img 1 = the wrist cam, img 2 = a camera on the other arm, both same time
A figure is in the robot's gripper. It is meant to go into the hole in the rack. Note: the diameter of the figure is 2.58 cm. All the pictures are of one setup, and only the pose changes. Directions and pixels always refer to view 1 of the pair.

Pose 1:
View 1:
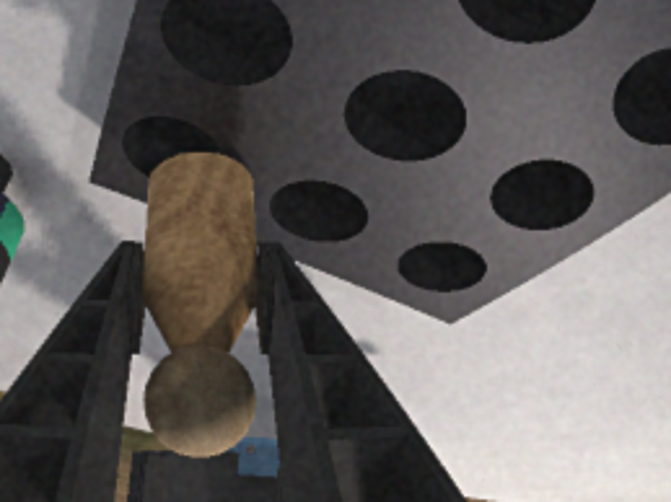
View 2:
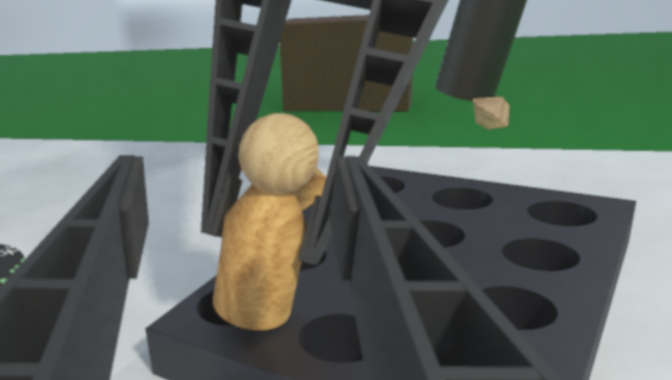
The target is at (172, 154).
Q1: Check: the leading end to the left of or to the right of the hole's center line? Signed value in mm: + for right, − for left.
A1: 9.0
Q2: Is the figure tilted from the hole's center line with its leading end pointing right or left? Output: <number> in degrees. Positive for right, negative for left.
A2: -13.2
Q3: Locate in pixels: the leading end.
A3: (200, 184)
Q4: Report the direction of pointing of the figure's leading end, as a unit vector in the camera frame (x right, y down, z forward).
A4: [0.01, -0.90, 0.44]

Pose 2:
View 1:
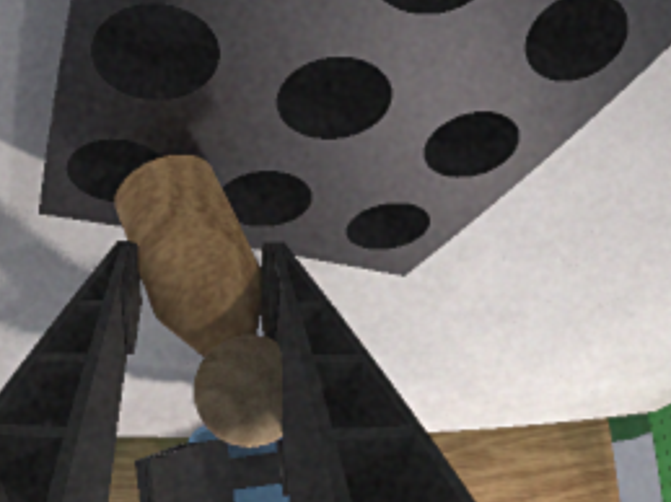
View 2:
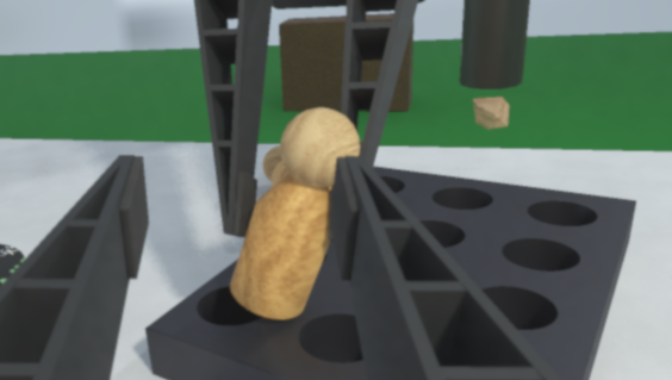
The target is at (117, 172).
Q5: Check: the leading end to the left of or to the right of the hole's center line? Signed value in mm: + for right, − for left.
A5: 12.2
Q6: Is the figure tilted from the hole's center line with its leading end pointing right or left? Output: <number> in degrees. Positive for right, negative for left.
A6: -20.0
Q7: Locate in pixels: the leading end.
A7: (164, 190)
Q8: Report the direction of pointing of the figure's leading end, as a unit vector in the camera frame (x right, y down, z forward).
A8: [-0.34, -0.83, 0.44]

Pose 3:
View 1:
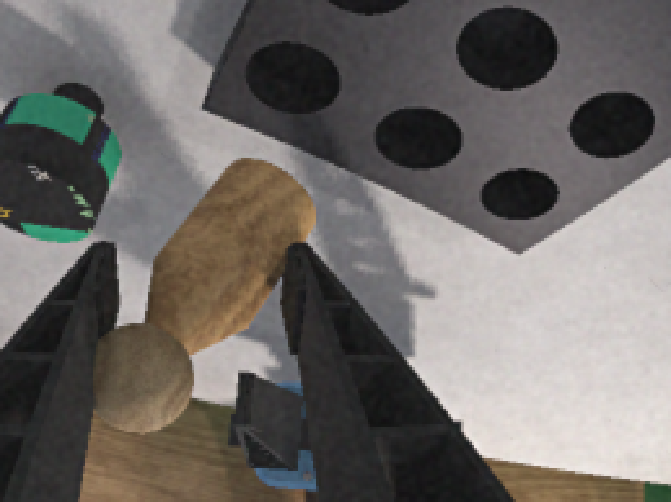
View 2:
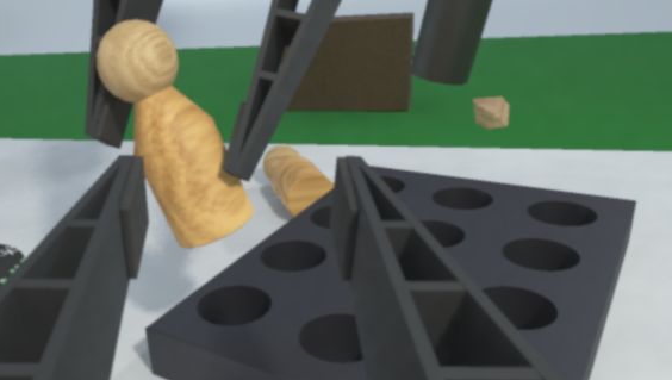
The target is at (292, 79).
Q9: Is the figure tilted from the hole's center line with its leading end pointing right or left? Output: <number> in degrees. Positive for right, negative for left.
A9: 19.8
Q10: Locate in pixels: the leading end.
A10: (270, 196)
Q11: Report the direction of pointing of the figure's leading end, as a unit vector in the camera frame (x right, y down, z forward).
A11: [0.55, -0.75, 0.35]

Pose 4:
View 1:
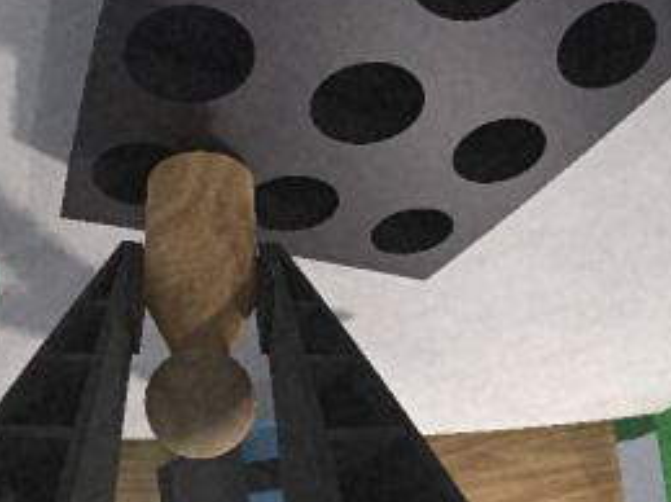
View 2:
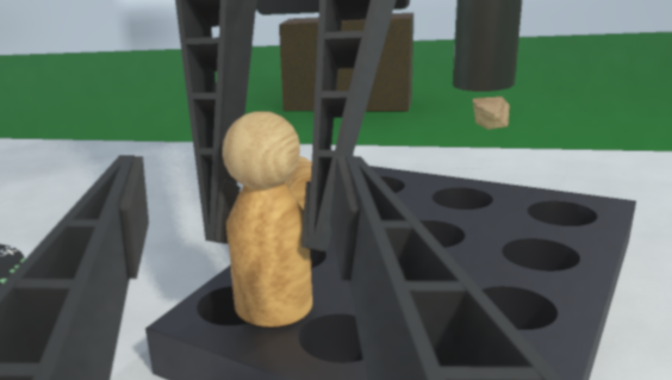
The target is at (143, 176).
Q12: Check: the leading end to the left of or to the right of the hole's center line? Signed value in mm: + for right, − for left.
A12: 14.2
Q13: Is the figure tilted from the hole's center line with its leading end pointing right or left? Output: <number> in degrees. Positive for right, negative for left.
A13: -0.3
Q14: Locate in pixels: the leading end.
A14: (200, 182)
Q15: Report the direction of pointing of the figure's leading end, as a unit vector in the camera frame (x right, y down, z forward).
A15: [0.01, -0.91, 0.41]
